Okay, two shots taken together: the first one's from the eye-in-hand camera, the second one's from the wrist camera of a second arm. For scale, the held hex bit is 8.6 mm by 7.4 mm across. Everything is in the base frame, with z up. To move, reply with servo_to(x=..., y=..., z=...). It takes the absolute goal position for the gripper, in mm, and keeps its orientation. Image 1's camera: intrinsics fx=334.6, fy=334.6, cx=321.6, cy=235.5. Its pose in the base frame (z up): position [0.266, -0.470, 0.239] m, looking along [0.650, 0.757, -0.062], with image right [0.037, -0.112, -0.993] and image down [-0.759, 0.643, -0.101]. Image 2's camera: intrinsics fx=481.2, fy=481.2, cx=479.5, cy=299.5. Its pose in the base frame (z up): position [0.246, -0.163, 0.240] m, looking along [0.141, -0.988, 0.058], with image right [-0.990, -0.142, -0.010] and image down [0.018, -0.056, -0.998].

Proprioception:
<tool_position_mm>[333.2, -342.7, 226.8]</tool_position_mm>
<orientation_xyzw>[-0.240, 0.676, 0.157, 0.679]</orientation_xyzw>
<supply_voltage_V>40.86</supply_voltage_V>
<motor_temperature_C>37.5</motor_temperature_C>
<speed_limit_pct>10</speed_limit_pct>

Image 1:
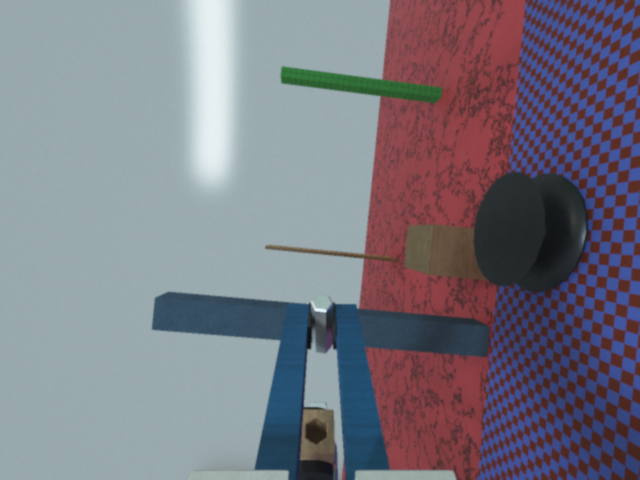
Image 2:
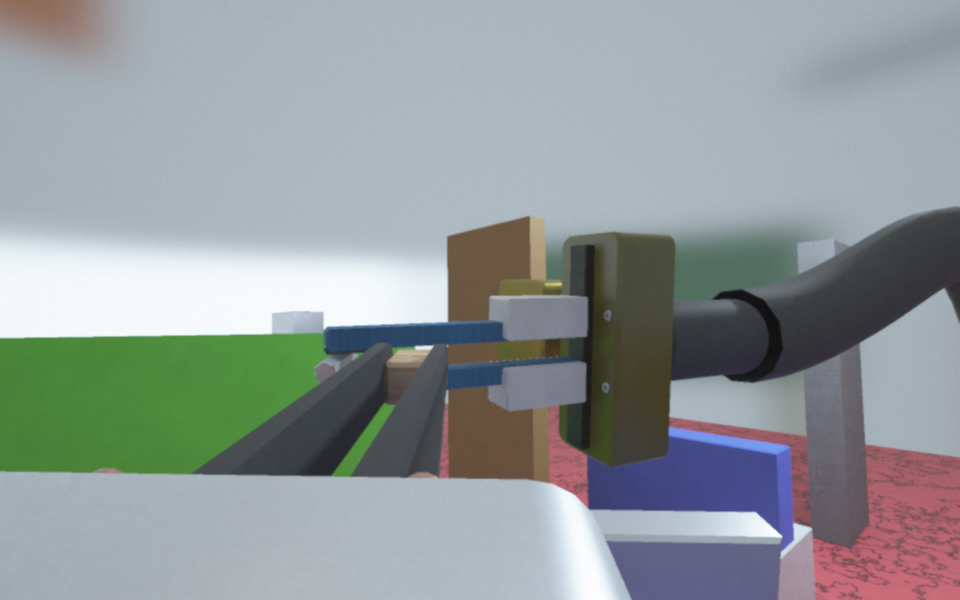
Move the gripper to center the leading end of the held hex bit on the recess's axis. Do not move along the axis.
servo_to(x=299.6, y=-346.9, z=228.2)

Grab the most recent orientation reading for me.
[-0.240, 0.676, 0.157, 0.679]
